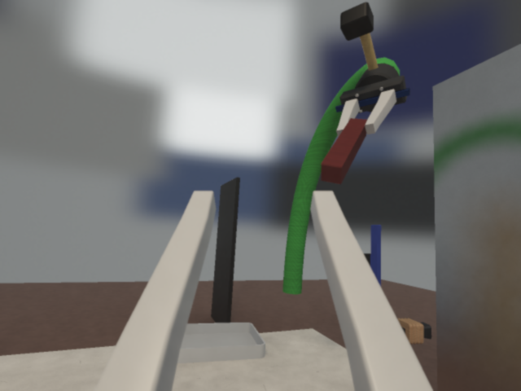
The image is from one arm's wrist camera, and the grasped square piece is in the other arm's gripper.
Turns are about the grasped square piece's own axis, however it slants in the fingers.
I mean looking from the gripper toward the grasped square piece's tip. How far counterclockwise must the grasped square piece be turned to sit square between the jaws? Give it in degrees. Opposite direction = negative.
-17
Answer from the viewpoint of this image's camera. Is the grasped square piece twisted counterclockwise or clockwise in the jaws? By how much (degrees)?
17° clockwise
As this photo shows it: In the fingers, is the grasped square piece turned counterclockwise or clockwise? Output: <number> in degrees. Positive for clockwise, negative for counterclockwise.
17
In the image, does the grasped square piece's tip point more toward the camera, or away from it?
Toward
